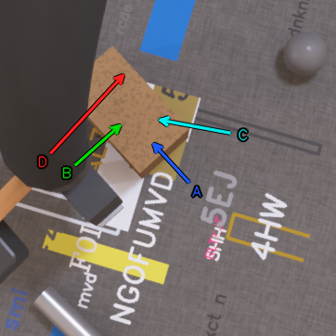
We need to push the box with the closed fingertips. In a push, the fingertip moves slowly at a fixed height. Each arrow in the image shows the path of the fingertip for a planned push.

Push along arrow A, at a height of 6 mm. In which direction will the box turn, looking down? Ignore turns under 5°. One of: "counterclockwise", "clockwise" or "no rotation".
no rotation
